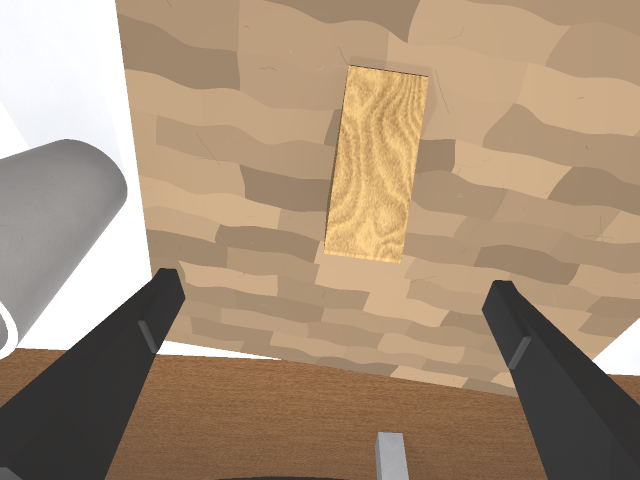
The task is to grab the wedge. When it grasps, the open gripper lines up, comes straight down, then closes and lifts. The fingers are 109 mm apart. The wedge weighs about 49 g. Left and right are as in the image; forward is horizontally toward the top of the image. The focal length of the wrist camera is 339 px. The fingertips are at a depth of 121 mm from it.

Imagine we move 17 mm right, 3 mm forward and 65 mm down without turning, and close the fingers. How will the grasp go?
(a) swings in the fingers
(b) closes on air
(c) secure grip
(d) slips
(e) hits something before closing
c
